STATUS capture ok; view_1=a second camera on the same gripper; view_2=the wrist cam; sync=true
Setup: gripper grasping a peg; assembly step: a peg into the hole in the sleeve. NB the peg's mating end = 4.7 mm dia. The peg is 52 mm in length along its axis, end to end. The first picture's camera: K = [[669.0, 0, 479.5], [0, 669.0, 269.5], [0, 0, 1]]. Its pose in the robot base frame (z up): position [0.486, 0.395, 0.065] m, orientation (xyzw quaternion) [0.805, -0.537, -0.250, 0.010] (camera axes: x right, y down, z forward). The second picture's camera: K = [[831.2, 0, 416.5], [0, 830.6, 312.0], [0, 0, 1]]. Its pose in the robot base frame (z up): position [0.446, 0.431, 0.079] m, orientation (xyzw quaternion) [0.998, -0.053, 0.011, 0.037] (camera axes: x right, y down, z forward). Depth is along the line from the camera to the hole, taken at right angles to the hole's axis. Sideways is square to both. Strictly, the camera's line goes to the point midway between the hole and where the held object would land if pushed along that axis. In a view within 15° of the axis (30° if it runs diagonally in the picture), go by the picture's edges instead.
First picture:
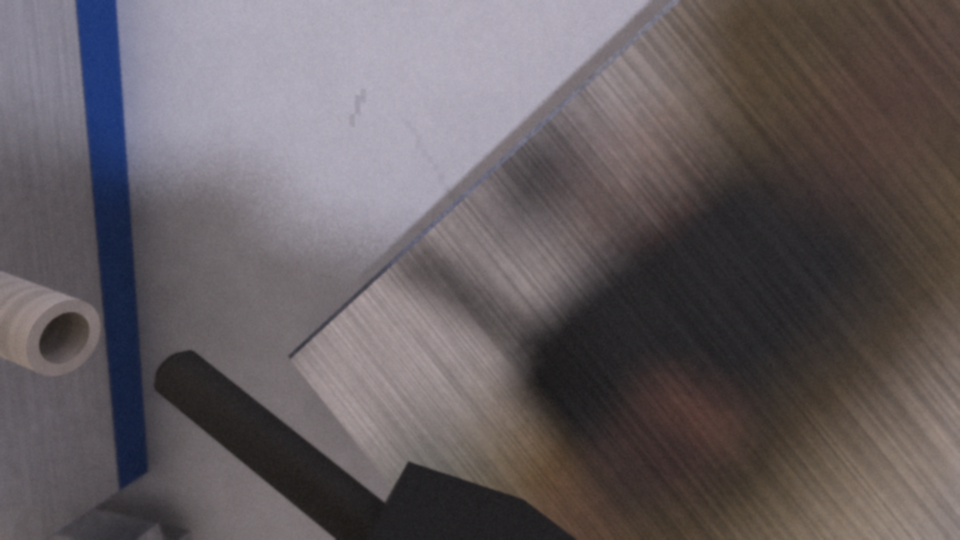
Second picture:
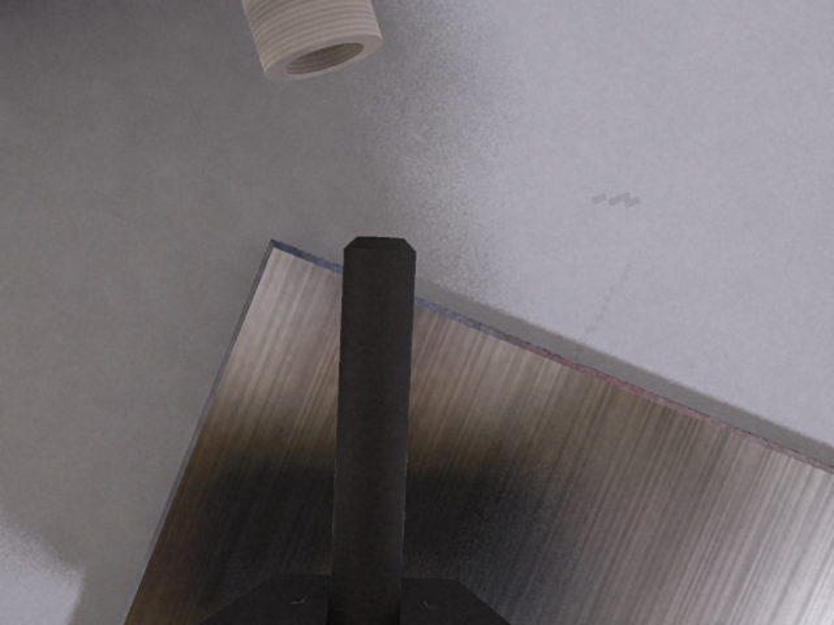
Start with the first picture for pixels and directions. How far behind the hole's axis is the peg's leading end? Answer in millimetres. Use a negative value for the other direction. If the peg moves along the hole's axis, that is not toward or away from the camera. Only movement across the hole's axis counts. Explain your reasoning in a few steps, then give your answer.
The first picture: tip at (169, 366), hole at (65, 337)
The second picture: tip at (380, 237), hole at (324, 59)
Let g be the gap along the axis, d the offset away from the first picture's camera, and s the offset downward in the first picture
s ≈ -1.0 mm
In the first picture it looks 8.7 mm out along the axis: 0.68 g + 0.74 d + 0.01 s = 8.7
In the second picture it looks 11.5 mm out along the axis: 0.97 g + 0.18 d - 0.15 s = 11.5
Solving: g = 11.5 mm, d = 1.2 mm
Answer: 1.2
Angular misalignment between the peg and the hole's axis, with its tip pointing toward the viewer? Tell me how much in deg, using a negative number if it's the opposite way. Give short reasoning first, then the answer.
If it were straight, the peg would be seen about 50° from end-on
It's seen about 63° from end-on
Its tail end leans 63 - 50 = 13° away from the viewer, so its tip points toward the viewer
Answer: 13
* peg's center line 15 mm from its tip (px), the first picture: (292, 465)
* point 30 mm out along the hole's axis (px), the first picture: (327, 440)
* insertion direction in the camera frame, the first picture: [-0.91, -0.24, 0.33]
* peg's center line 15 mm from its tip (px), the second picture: (370, 466)
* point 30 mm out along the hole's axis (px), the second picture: (466, 512)
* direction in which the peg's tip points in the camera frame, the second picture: [0.05, -1.00, -0.05]
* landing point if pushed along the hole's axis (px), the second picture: (326, 64)
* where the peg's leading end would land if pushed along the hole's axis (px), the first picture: (80, 331)
